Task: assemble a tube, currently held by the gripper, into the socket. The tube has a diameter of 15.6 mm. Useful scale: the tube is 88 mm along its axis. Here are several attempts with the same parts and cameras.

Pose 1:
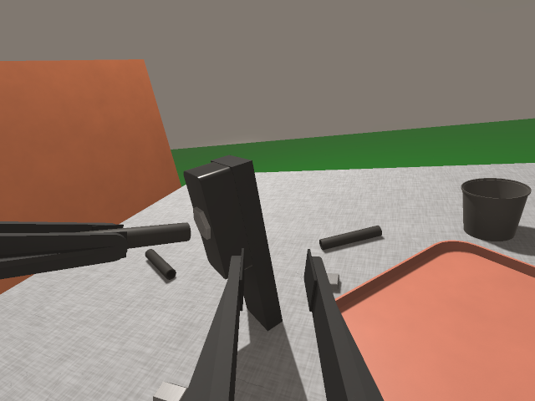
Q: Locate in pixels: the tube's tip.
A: (187, 231)
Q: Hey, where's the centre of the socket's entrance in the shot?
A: (199, 224)
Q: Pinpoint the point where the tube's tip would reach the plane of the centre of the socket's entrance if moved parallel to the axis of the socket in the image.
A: (200, 226)
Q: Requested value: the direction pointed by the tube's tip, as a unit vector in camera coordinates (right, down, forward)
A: [0.82, -0.05, 0.57]
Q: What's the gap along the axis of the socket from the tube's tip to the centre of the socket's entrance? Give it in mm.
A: 11.6 mm

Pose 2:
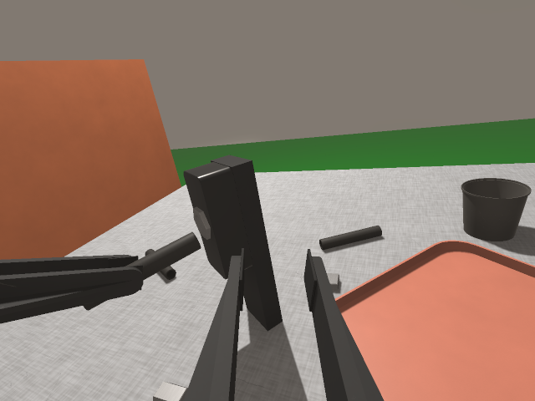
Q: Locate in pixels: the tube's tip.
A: (196, 240)
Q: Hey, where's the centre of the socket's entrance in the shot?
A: (199, 224)
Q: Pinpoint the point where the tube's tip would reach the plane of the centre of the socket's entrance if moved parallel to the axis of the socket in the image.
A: (205, 236)
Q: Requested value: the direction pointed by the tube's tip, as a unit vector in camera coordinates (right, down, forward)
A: [0.80, -0.42, 0.42]
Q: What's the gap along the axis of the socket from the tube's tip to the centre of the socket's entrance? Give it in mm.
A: 8.7 mm

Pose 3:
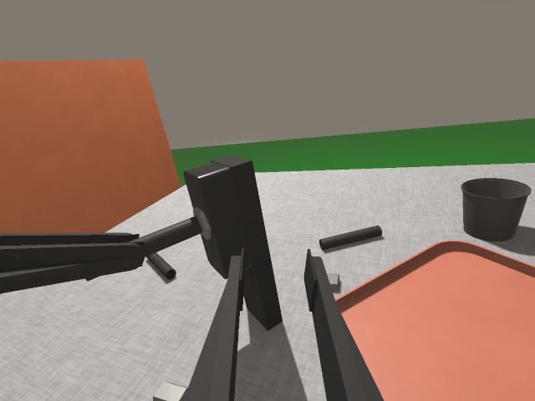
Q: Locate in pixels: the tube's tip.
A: (197, 224)
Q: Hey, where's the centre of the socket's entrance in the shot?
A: (199, 224)
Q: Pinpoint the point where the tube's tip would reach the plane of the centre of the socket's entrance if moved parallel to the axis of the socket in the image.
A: (199, 224)
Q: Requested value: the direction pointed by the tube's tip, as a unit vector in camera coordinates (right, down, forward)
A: [0.82, -0.34, 0.45]
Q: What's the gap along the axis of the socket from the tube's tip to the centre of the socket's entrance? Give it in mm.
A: 1.6 mm

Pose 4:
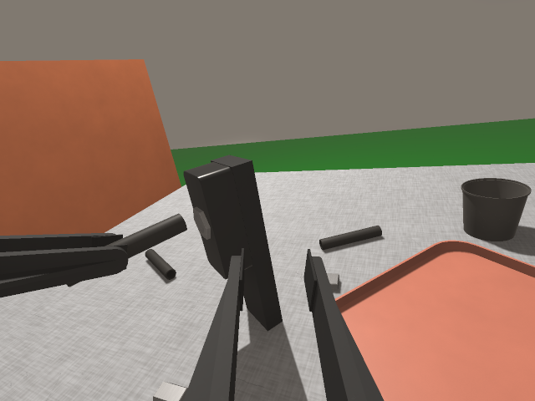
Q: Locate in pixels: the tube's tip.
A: (182, 222)
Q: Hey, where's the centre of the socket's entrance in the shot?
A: (199, 224)
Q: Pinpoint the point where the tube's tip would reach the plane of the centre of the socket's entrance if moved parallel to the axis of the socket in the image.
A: (196, 216)
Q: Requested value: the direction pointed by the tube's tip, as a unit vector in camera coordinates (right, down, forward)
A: [0.77, -0.39, 0.51]
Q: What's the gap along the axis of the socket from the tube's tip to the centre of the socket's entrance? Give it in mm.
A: 12.7 mm

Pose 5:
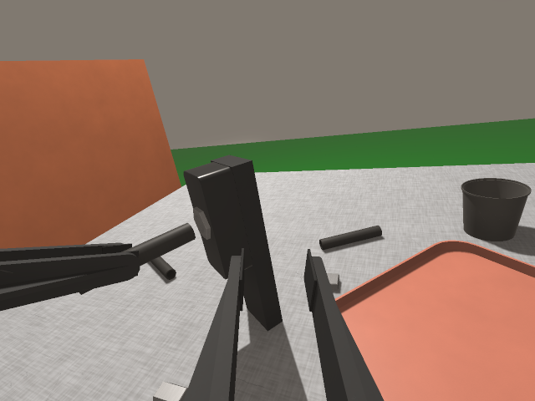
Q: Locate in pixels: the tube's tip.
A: (190, 231)
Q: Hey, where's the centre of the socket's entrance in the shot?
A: (199, 224)
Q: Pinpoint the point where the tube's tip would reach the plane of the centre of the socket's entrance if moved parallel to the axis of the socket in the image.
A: (199, 227)
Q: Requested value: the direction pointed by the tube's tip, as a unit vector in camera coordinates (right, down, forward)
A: [0.76, -0.36, 0.54]
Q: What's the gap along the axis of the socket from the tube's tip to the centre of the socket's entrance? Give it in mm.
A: 8.4 mm

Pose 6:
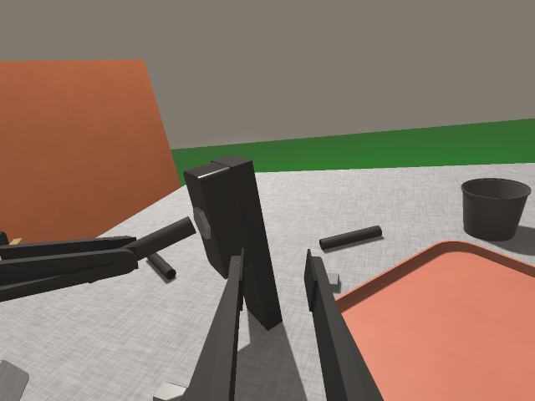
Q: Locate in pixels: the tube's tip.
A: (192, 224)
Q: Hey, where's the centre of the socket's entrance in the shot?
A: (199, 224)
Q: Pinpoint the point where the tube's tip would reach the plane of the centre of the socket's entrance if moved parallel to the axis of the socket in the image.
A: (199, 221)
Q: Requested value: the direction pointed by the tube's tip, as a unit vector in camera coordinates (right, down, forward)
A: [0.88, -0.43, 0.19]
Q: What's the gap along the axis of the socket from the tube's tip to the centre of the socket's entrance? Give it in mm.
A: 6.5 mm

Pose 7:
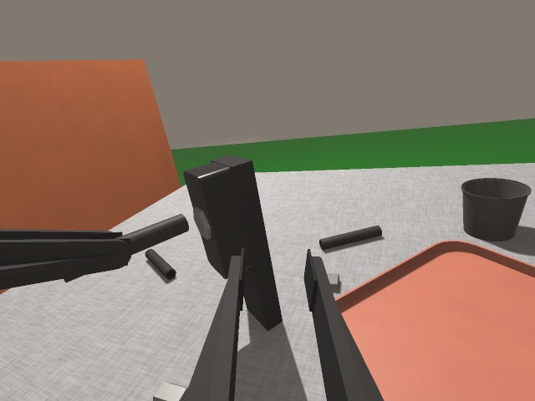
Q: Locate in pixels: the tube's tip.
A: (184, 222)
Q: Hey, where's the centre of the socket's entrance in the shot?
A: (199, 224)
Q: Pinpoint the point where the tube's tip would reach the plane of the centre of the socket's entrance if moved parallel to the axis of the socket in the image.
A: (197, 217)
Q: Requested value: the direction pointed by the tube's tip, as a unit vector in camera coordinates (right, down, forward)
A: [0.73, -0.31, 0.61]
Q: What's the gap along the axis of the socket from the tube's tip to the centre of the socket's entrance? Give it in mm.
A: 12.1 mm

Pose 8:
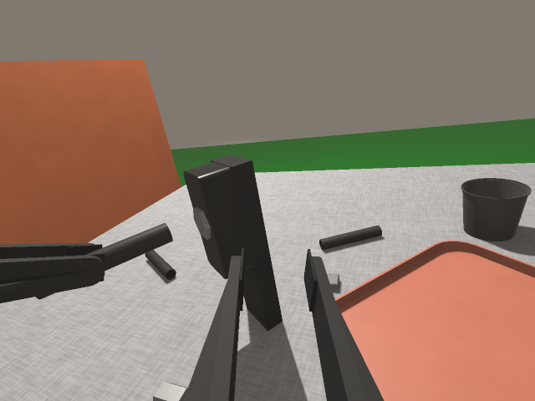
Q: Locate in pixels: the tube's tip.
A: (168, 232)
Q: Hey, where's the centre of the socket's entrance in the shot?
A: (199, 224)
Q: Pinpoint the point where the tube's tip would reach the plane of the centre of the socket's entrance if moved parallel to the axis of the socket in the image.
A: (200, 219)
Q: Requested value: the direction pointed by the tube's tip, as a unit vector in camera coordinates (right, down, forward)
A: [0.80, -0.35, 0.49]
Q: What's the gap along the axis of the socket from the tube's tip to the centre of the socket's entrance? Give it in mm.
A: 27.3 mm
